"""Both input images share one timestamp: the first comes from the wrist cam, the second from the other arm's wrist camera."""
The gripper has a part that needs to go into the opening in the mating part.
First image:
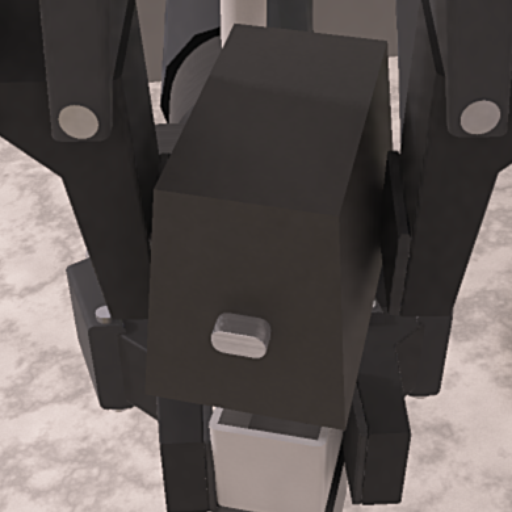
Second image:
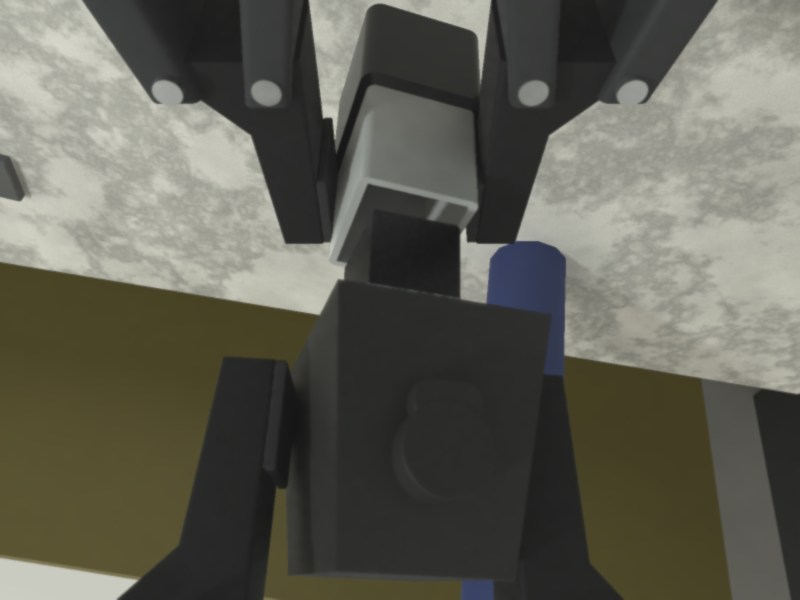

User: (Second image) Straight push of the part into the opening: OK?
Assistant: No. Tilt the part's back end 7.2° towards the camera, pivoting on its tip. Move the part 0.11 cm away from the camera. Then push it straight in.
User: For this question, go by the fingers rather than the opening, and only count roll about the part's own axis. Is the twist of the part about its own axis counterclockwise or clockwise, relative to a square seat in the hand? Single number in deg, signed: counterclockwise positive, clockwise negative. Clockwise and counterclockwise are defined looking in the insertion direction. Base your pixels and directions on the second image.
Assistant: -13.2
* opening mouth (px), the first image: (282, 385)
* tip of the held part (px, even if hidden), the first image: (282, 370)
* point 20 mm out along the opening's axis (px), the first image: (281, 302)
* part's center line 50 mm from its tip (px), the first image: (280, 145)
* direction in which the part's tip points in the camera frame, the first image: [0.01, 0.60, 0.80]
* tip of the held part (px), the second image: (399, 244)
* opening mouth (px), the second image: (398, 235)
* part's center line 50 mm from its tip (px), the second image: (386, 535)
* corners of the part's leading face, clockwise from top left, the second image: (374, 209), (457, 225), (419, 274), (347, 261)
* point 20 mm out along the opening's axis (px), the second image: (395, 330)
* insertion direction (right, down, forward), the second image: [0.03, -0.85, 0.52]
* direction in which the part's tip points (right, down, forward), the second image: [0.04, -0.91, 0.41]
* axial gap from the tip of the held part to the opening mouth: 0.28 cm
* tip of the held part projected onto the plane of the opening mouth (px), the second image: (399, 232)
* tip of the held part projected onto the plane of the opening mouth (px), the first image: (282, 380)
